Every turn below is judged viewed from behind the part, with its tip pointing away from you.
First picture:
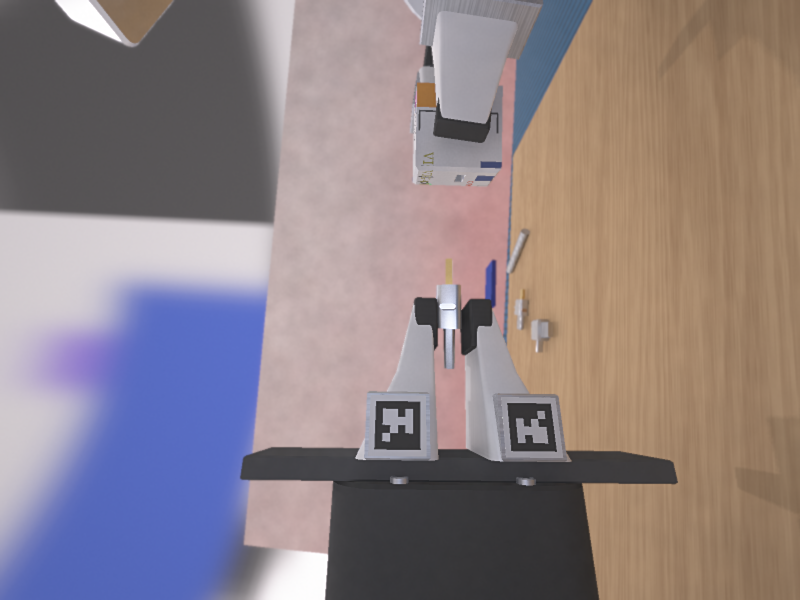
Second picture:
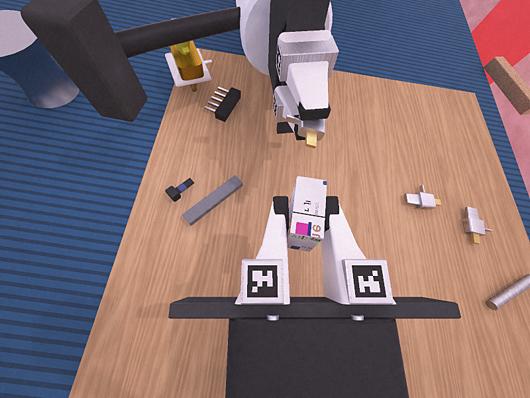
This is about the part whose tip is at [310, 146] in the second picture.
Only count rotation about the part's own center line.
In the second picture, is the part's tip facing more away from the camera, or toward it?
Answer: Toward

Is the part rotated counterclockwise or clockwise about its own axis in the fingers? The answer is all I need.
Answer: Counterclockwise
